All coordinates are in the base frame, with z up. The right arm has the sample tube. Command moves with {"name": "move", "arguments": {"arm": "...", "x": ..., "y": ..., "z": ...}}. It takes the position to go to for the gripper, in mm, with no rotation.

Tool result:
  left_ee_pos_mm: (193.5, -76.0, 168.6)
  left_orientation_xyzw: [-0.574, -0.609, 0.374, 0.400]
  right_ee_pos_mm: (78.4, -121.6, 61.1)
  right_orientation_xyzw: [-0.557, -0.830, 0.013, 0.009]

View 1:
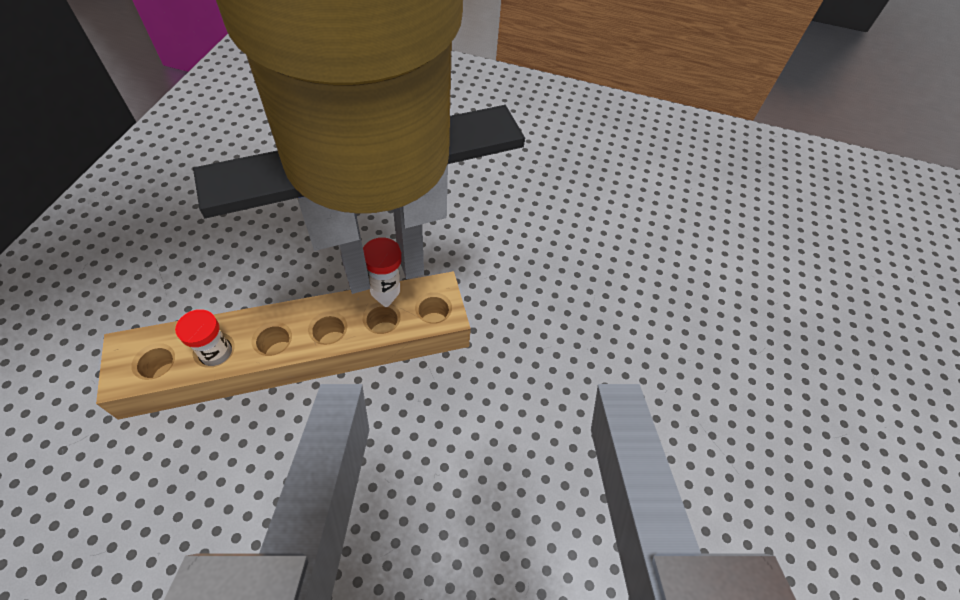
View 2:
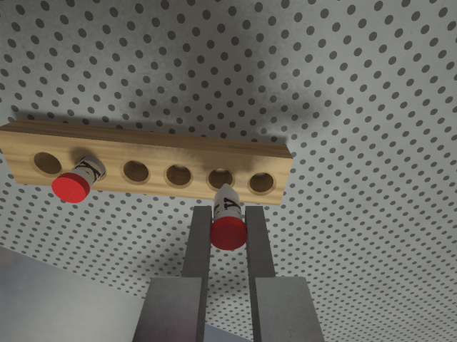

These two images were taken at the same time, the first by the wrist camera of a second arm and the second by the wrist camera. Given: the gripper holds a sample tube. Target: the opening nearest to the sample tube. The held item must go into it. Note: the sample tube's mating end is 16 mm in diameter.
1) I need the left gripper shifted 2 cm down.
{"name": "move", "arguments": {"arm": "left", "x": 193.5, "y": -76.0, "z": 148.6}}
